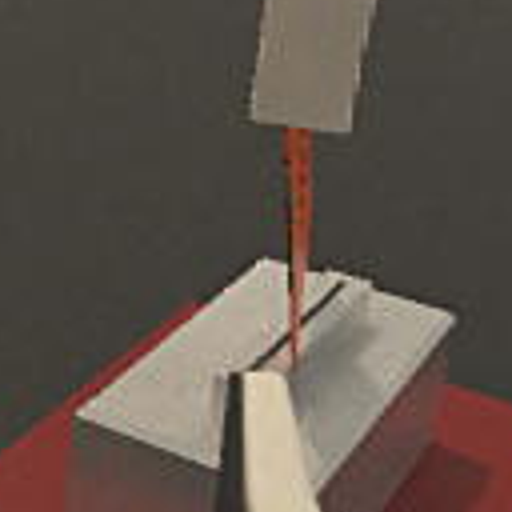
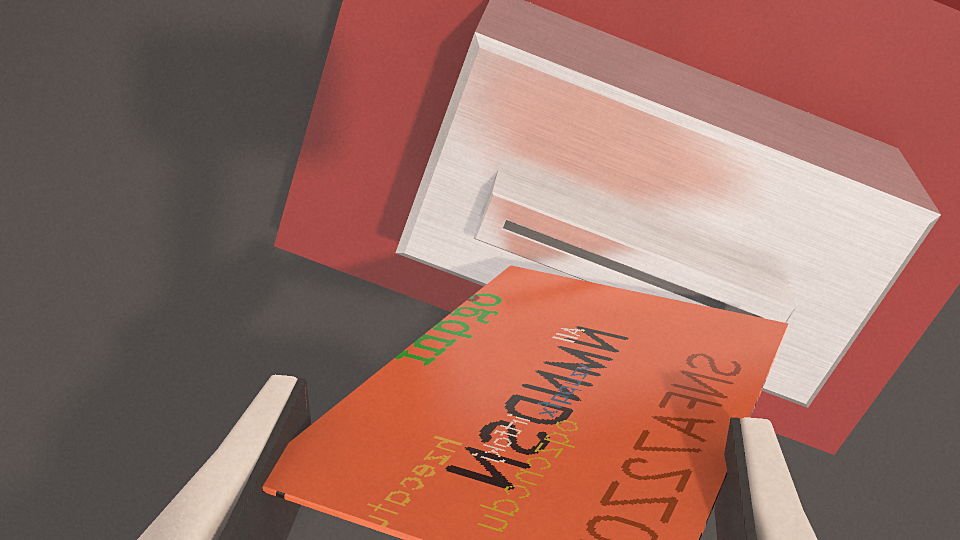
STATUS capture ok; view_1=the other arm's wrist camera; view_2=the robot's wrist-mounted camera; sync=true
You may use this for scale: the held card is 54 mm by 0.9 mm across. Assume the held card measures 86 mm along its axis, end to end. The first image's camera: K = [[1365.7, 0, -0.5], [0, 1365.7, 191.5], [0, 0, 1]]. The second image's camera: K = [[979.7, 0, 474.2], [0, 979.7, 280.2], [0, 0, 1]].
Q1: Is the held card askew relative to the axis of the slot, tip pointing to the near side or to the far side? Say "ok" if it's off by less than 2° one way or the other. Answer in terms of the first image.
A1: Far side
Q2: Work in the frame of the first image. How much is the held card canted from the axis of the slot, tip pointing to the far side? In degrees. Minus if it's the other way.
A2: 18
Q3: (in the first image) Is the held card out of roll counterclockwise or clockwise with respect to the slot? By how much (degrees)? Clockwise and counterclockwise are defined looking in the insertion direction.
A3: 19° counterclockwise
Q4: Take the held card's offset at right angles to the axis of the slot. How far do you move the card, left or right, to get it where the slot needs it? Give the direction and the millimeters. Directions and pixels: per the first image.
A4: 0.8 mm right
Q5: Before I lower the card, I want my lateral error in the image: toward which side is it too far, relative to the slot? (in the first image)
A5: The left.
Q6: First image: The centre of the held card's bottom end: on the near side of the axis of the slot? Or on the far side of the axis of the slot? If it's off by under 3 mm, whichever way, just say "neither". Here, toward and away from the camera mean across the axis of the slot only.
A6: neither
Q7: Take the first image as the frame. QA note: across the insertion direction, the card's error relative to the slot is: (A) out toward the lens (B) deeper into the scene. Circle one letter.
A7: B
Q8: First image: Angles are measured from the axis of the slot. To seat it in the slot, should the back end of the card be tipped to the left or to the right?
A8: right
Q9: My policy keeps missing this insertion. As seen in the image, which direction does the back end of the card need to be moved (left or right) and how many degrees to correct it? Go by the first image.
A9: Right, 7 degrees
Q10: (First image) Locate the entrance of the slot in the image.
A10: (299, 324)
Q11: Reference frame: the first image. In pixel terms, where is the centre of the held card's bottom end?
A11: (302, 283)
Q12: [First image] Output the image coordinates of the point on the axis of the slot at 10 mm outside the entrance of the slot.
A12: (305, 283)
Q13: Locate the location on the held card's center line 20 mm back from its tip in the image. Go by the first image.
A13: (300, 213)
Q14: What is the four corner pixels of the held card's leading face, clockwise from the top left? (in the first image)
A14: (307, 209), (311, 209), (296, 367), (292, 367)
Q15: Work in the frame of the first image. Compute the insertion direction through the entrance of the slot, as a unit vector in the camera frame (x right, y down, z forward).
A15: [-0.06, 0.92, 0.38]
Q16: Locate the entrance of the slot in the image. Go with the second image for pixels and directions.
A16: (634, 273)
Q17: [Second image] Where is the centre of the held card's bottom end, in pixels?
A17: (642, 294)
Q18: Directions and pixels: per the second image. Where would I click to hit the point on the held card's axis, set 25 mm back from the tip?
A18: (600, 345)
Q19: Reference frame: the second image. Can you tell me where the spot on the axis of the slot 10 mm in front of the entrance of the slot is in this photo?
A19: (634, 299)
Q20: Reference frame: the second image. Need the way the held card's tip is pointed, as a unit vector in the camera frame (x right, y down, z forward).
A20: [0.42, -0.33, 0.85]
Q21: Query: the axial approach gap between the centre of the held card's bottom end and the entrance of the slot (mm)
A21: 9.2
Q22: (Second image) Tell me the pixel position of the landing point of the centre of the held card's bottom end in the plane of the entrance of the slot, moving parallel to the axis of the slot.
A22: (641, 270)
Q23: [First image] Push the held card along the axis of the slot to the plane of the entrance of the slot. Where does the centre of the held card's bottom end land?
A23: (296, 321)
